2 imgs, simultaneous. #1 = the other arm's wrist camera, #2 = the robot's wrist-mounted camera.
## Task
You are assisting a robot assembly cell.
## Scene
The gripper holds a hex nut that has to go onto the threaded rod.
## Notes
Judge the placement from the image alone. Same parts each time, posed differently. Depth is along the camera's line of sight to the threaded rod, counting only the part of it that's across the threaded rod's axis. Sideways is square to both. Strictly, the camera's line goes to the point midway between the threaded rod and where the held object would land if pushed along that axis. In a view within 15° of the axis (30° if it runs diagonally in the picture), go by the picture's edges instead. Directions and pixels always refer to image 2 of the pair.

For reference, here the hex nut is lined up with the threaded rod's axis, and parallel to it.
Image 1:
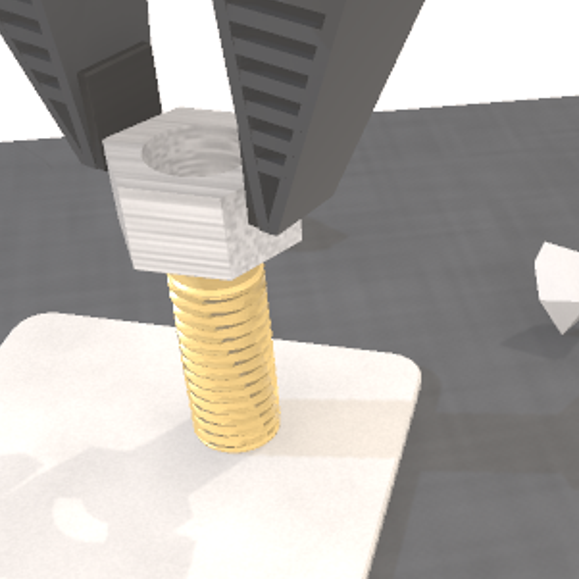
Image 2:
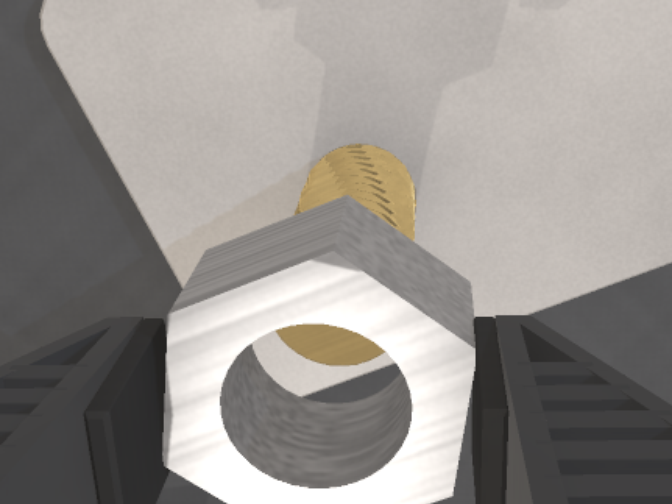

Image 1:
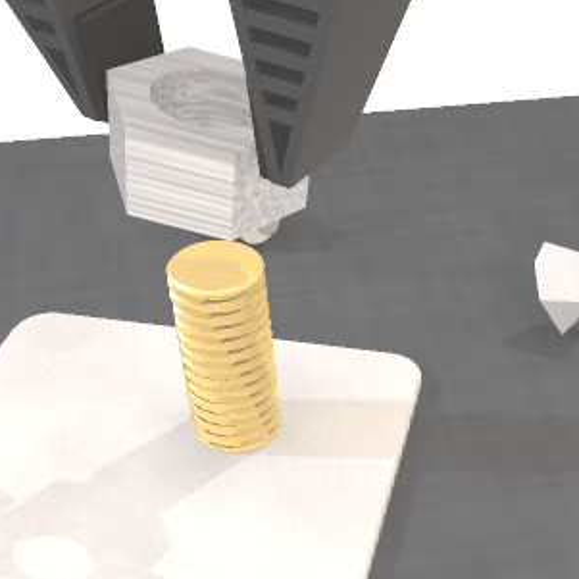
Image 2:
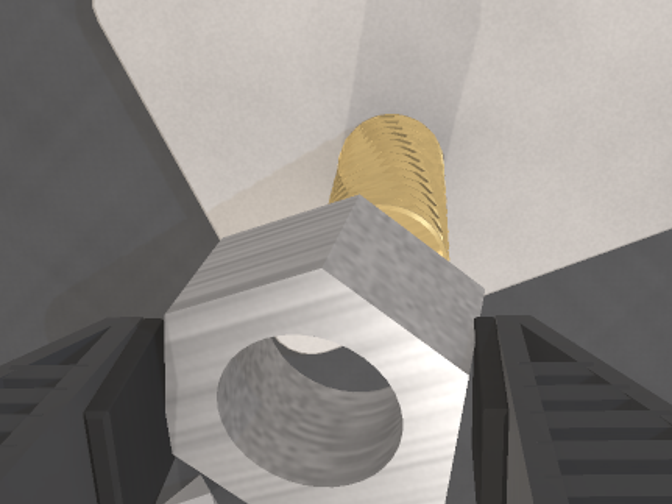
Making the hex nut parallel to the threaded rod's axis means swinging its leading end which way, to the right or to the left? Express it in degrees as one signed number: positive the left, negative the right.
+8.3
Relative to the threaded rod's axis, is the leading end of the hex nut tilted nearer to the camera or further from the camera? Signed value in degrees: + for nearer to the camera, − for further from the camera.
+4.3
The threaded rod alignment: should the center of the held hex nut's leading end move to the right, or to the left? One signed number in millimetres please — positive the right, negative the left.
+3.6
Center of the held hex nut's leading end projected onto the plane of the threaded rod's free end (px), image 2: (357, 253)
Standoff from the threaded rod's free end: 19.9 mm

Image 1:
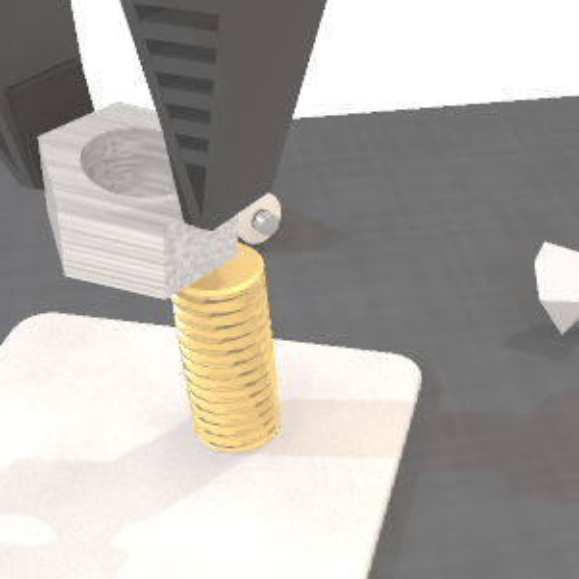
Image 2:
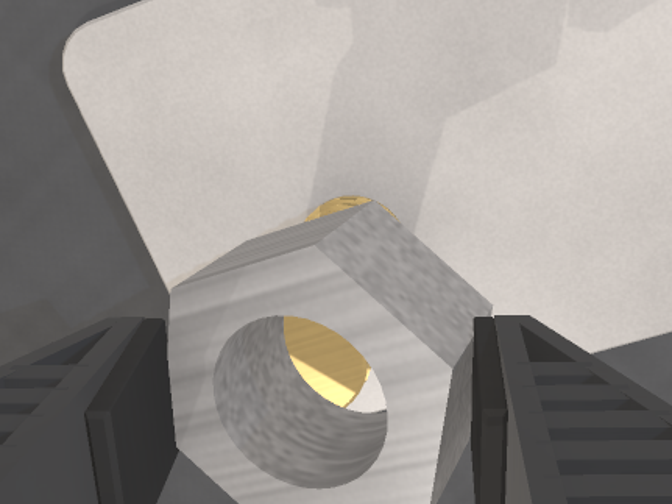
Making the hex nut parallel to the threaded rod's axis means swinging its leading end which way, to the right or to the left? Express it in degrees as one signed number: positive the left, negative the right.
+11.6
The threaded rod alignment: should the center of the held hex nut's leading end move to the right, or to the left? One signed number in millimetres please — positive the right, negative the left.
-6.0
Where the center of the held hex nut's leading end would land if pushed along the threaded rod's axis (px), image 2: (368, 311)
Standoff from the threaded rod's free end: 7.6 mm

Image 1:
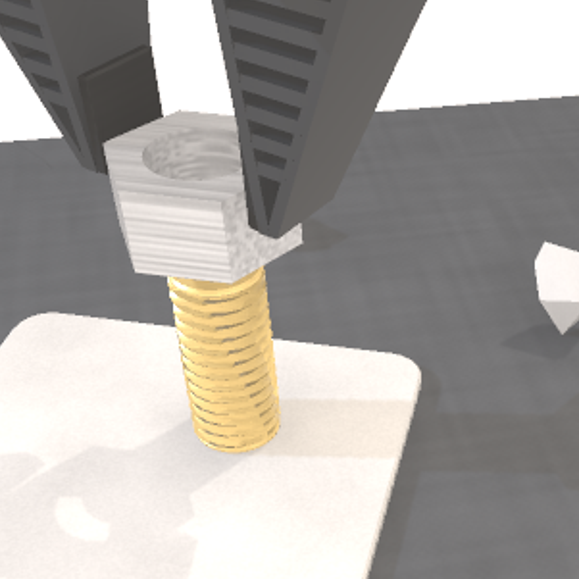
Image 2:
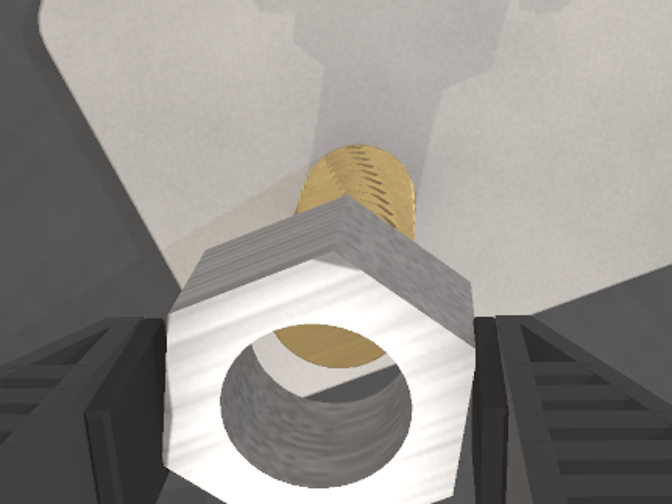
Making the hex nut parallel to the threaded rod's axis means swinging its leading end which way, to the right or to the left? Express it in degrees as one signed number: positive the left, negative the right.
-0.1
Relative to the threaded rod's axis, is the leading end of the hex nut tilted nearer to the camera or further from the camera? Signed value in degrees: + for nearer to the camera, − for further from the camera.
0.0
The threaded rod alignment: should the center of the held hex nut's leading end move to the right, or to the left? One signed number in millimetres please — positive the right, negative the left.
0.0
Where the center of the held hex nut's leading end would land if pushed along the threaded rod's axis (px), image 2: (337, 306)
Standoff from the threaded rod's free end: 7.0 mm

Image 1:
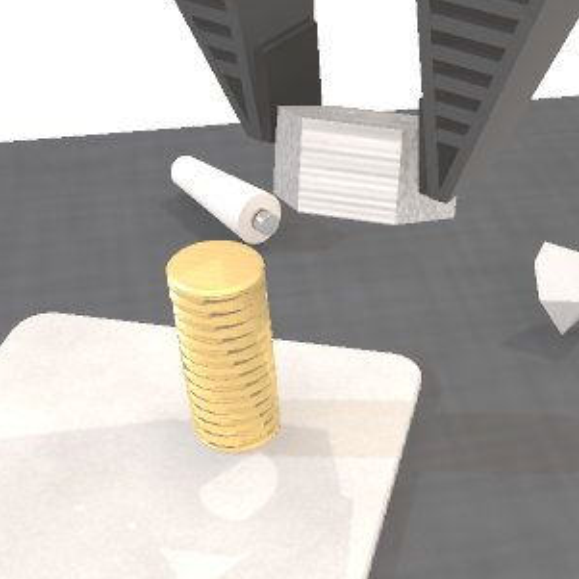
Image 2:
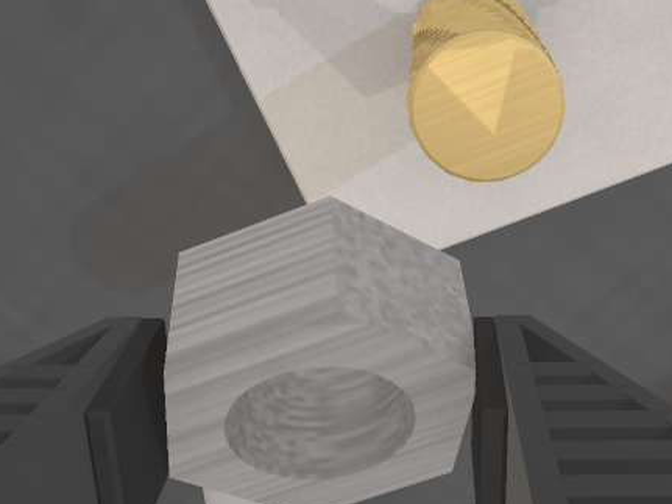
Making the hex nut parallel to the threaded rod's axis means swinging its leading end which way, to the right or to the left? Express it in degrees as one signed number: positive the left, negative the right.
-7.9
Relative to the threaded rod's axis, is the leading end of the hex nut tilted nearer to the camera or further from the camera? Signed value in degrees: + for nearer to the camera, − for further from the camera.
+19.6
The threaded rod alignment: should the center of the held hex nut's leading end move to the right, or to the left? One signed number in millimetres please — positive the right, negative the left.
+19.1
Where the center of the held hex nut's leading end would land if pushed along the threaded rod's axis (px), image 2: (325, 276)
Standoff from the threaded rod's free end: 9.0 mm

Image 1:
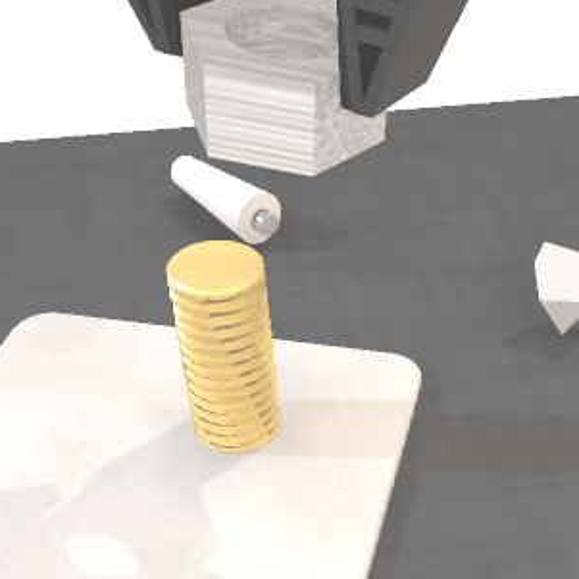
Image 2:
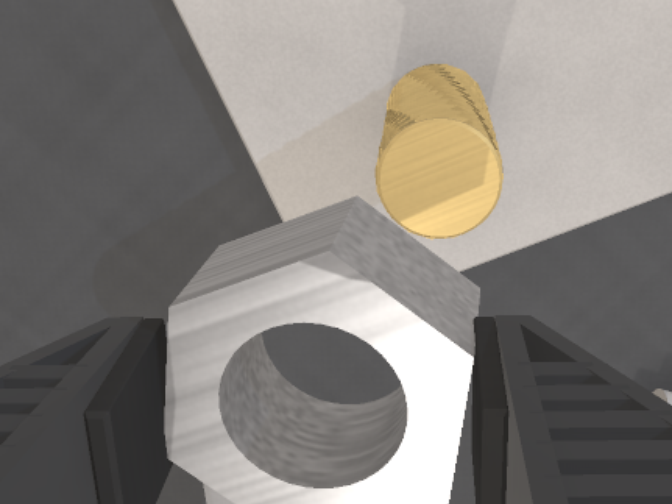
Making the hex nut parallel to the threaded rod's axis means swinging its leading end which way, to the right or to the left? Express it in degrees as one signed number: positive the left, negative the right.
+5.5
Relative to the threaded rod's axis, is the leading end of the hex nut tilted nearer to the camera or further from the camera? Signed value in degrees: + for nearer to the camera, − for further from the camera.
+0.5
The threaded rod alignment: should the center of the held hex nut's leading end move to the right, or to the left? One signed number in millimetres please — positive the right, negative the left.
+11.6
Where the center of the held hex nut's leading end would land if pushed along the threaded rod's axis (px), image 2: (358, 243)
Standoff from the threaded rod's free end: 29.2 mm
